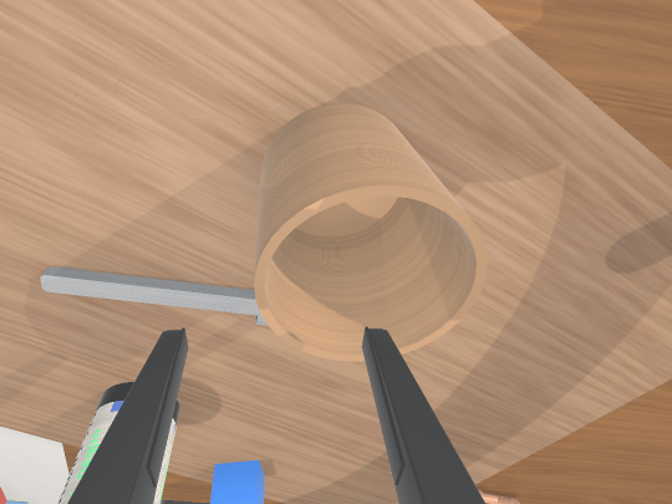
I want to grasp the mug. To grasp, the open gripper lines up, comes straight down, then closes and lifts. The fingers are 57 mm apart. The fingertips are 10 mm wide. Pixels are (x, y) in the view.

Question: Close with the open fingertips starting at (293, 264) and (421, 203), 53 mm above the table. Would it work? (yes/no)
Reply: no
